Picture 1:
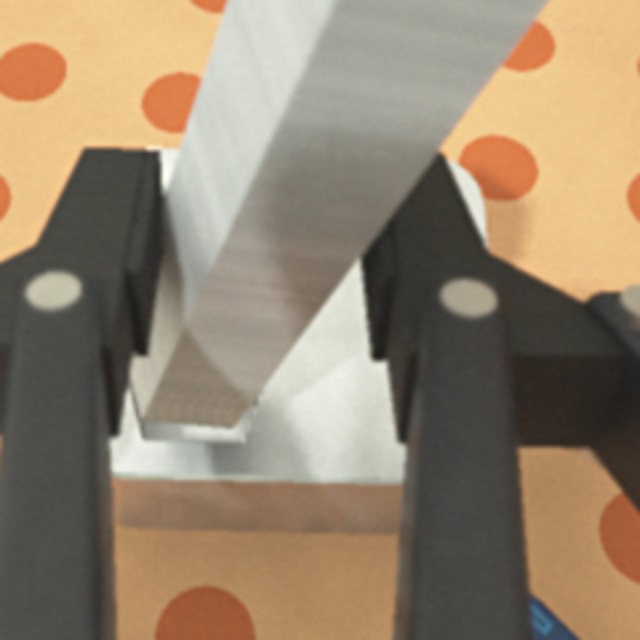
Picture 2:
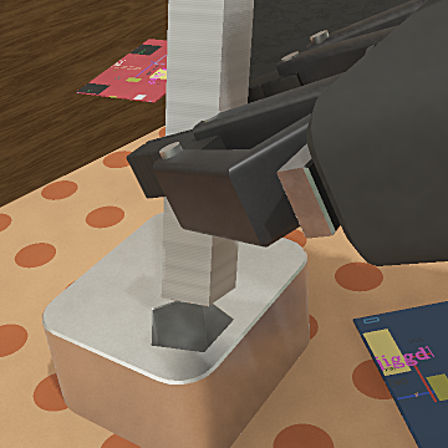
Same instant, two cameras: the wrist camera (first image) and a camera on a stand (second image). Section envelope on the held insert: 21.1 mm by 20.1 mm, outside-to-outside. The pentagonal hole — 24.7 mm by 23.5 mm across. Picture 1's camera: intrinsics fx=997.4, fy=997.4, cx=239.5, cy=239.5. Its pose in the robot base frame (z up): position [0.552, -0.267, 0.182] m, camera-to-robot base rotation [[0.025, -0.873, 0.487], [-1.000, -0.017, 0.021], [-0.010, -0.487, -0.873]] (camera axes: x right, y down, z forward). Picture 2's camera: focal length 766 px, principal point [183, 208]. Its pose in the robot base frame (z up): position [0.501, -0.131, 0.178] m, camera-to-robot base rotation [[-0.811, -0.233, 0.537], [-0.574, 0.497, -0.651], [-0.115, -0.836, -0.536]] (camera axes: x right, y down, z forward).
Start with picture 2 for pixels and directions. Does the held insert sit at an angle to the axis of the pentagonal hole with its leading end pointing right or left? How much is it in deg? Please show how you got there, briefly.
Leading end at [194, 288]
50 mm back along its center line: [202, 108]
If it were straight, that would be at [172, 123]
The difference has a component of 32.9 px right
At about 4.13 px/mm, that's 32.9 / 4.13 = 8.0 mm
Its top leans asin(8.0 / 50) = 9° that way, so its leading end points left
So: 9 deg left

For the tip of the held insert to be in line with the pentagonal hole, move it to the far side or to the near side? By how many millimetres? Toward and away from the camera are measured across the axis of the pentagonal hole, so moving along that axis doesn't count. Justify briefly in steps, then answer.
Picture 2: leading end at [194, 288], pentagonal hole at [188, 322]
Picture 1: leading end at [190, 365], pentagonal hole at [196, 375]
Let g be the gap along the axis, d the offset away from picture 2's camera, and s the offset to the right in picture 2
s ≈ 3.1 mm
In picture 2 it looks 8.9 mm out along the axis: 0.76 g + 0.65 d - 0.01 s = 8.9
In picture 1 it looks -0.7 mm across the axis (right is positive): 0.86 d + 0.51 s = -0.7
Solving: g = 14.0 mm, d = -2.7 mm
So: 2.7 mm to the far side

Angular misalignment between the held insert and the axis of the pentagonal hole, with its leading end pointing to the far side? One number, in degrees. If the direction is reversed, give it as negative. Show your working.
If it were straight, the held insert would be seen about 52° from end-on
It's seen about 62° from end-on
Its top leans 62 - 52 = 10° to the far side, so its leading end points to the near side
So: -10

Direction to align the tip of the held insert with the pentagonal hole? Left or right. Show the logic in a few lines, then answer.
Leading end at [194, 288], pentagonal hole at [188, 322]
Gap along the axis ≈ 14.1 mm
Pushed straight in, it lands at [200, 327]
Its miss has a component of 11.0 px right
Scale that way ≈ 3.53 px/mm
Offset = 11.0 / 3.53 = 3.1 mm
So: Left
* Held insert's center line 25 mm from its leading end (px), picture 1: [227, 293]
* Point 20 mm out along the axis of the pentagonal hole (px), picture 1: [189, 323]
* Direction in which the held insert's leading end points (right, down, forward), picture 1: [-0.23, 0.46, 0.86]
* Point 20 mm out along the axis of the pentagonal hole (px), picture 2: [180, 266]
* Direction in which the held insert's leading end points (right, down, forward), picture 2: [-0.03, 0.93, 0.37]
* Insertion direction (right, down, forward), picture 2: [0.12, 0.84, 0.54]
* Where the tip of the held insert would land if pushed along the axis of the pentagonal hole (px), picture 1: [194, 399]
